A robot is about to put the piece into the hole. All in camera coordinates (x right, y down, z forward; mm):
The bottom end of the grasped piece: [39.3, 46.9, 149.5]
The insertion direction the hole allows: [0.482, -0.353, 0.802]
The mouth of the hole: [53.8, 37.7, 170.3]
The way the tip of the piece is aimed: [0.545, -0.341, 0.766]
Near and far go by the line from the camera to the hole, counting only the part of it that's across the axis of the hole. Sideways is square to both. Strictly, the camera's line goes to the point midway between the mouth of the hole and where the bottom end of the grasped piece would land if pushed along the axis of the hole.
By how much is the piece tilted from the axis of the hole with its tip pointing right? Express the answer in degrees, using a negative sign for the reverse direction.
4
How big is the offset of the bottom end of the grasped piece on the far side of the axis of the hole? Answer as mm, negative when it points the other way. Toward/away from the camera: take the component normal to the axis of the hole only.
0
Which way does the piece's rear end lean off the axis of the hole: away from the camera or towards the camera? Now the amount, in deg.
away, 1°
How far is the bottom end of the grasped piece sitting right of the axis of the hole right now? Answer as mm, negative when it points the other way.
-2
